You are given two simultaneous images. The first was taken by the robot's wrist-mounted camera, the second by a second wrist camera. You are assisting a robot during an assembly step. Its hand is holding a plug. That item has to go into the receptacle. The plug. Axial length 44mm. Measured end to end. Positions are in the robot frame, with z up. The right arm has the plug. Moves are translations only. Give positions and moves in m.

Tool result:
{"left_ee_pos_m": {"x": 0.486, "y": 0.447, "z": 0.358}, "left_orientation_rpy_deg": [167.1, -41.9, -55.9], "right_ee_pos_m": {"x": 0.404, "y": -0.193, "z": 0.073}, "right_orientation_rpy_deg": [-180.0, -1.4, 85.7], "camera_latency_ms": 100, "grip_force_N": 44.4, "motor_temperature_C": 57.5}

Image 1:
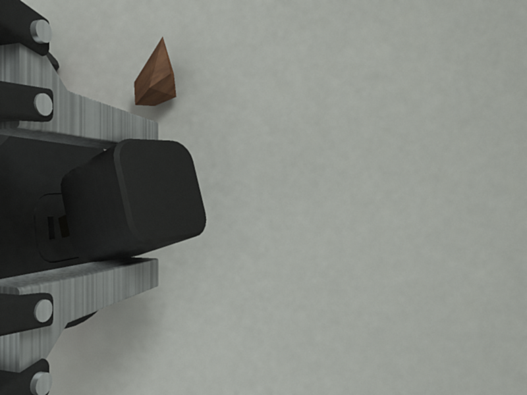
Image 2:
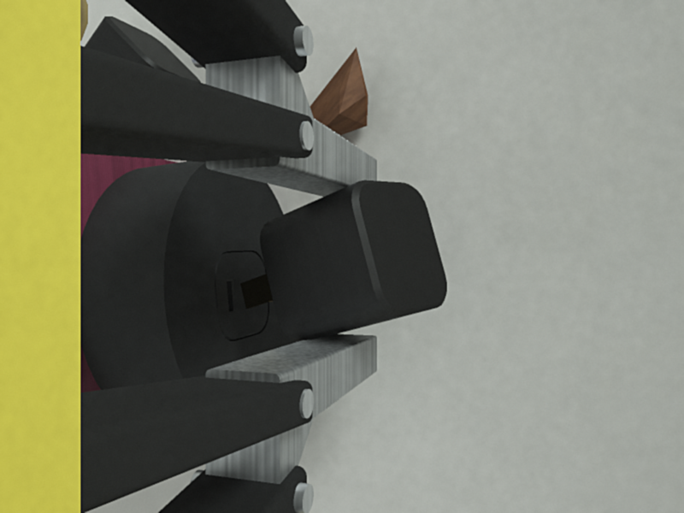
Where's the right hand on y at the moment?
-0.193 m

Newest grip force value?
44.4 N
